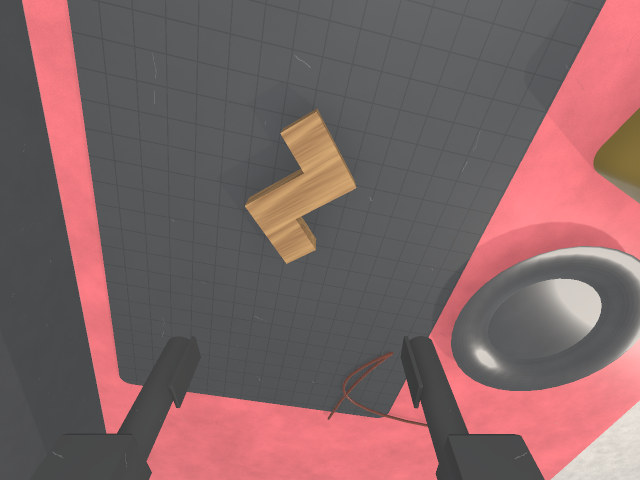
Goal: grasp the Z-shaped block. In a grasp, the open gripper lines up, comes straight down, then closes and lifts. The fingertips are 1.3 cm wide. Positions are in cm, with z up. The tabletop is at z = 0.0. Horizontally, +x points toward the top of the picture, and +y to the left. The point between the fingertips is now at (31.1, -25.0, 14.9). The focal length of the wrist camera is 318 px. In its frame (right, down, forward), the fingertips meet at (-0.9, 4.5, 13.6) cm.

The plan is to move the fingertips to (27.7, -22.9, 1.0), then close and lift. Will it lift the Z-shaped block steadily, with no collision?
Yes.

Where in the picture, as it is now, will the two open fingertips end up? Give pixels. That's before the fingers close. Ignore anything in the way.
(235, 249) and (336, 248)

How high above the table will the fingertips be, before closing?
1.0 cm
